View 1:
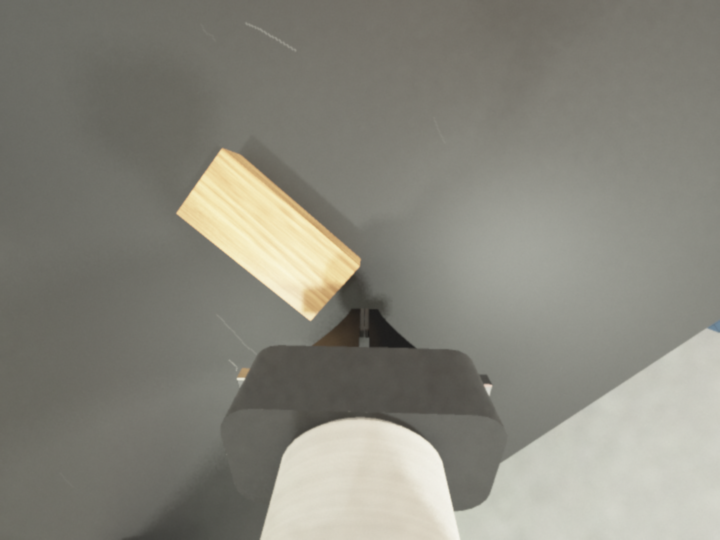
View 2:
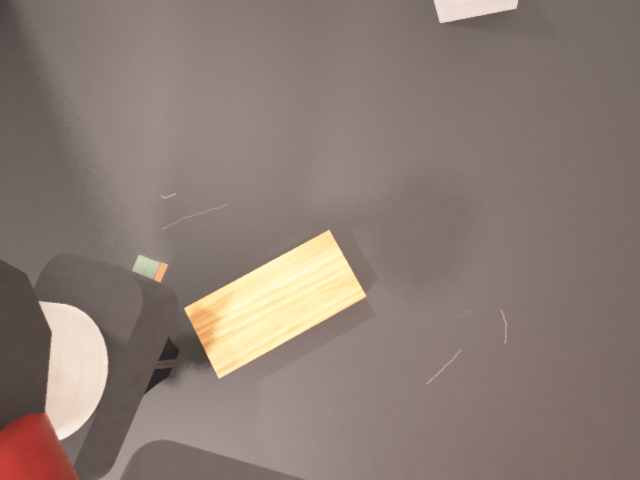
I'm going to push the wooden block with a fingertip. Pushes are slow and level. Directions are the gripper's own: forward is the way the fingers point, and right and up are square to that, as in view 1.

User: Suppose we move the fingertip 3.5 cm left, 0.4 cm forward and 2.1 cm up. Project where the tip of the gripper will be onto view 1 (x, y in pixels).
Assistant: [299, 273]

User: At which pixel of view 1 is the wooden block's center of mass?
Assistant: [275, 237]

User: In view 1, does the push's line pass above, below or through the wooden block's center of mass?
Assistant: Below it

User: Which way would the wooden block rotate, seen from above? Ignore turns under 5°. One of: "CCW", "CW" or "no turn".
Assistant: CW

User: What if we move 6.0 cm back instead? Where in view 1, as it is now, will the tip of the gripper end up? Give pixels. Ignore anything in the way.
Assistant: [362, 404]

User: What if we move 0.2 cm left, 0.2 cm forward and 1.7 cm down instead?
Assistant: [360, 335]

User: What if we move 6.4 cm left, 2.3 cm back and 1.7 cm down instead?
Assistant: [235, 363]

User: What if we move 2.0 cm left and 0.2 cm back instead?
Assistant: [327, 313]
